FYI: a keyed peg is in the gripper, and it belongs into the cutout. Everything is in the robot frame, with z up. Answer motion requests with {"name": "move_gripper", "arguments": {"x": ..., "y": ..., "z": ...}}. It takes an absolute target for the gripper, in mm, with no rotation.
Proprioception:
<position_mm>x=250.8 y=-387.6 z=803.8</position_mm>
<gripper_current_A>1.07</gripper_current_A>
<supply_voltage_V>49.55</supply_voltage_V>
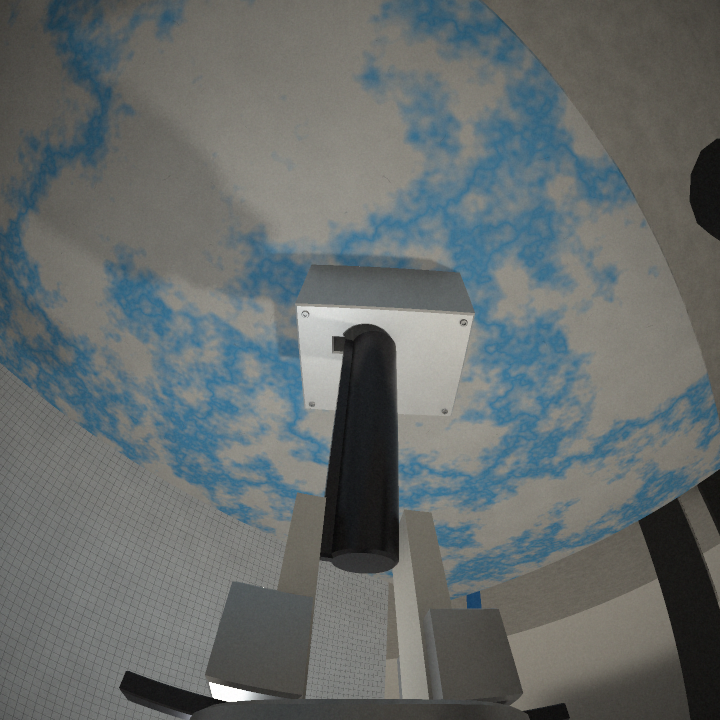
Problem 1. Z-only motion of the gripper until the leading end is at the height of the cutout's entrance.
{"name": "move_gripper", "arguments": {"x": 250.8, "y": -387.6, "z": 803.1}}
